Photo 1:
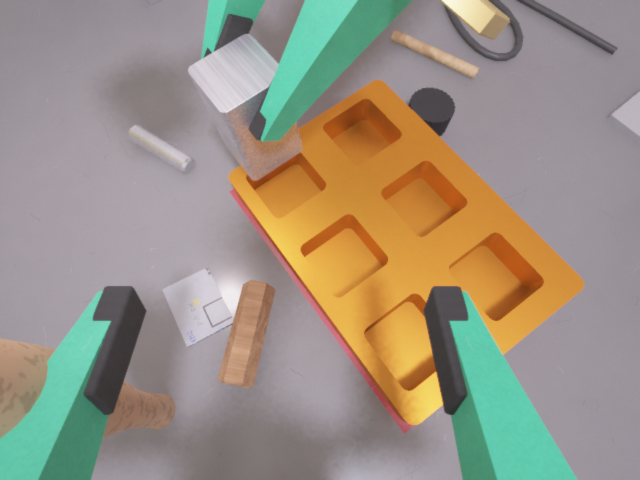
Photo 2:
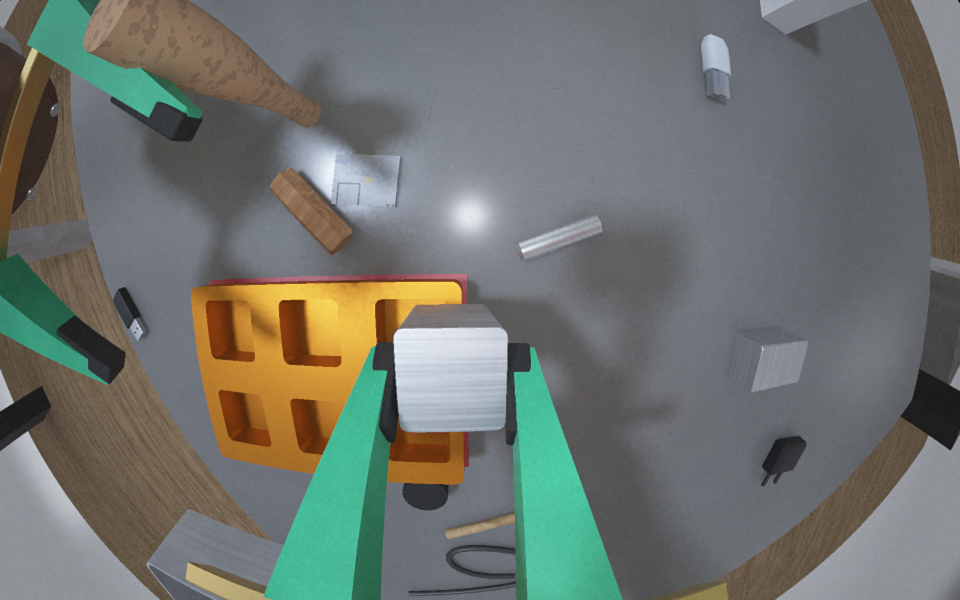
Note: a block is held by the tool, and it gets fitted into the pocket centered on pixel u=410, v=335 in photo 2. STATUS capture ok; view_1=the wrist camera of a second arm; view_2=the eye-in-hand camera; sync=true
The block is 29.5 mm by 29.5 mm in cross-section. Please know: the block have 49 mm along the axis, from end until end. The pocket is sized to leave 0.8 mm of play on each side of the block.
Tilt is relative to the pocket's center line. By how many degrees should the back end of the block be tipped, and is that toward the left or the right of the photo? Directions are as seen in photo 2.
3°, toward the left.

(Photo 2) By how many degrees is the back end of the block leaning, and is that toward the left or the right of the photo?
3°, toward the right.

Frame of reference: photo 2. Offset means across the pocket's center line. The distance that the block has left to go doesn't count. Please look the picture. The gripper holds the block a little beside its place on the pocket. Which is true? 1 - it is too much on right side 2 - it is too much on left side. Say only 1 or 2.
1

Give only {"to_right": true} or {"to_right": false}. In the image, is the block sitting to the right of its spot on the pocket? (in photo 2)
{"to_right": true}

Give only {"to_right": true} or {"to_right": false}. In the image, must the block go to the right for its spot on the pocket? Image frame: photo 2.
{"to_right": false}
